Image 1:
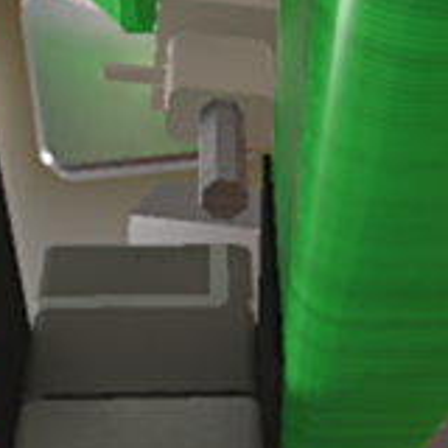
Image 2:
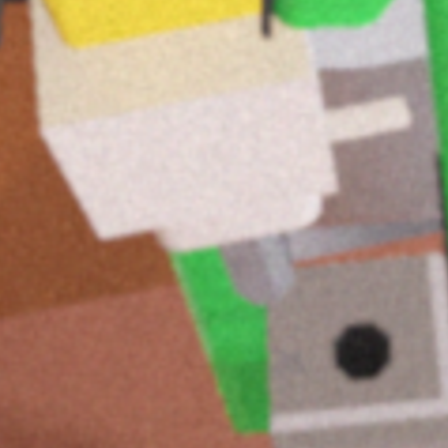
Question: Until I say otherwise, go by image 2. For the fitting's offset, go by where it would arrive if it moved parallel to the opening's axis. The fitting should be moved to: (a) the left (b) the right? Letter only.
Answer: b

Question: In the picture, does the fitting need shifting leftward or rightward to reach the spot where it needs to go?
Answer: It needs shifting rightward.

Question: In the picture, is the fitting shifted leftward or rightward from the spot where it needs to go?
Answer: It's shifted leftward.

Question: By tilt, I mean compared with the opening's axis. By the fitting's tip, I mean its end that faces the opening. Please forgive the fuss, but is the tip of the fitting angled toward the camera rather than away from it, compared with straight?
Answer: No
